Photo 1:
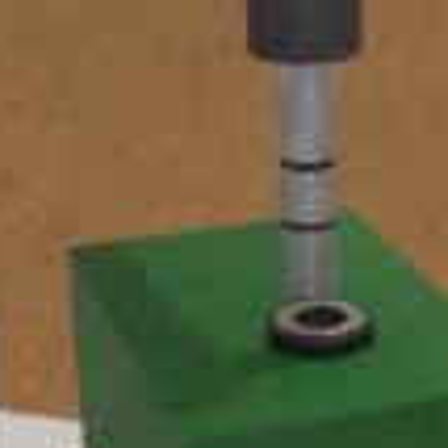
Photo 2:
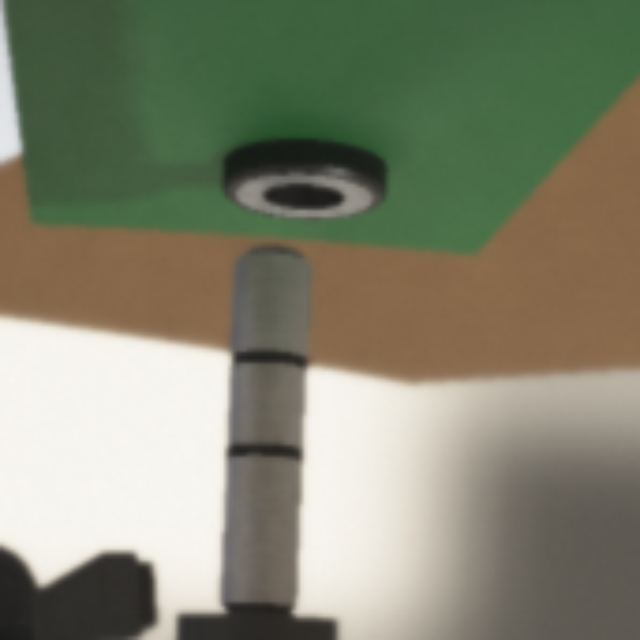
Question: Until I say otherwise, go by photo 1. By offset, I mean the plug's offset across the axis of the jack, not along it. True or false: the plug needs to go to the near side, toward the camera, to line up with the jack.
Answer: False
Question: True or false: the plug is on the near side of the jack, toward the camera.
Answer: True
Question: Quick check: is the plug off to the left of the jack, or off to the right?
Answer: It's off to the left.
